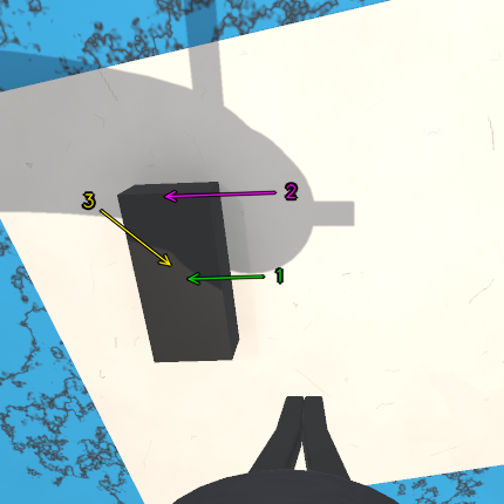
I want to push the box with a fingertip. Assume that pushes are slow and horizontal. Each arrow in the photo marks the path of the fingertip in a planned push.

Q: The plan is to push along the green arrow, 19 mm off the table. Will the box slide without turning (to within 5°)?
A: Yes
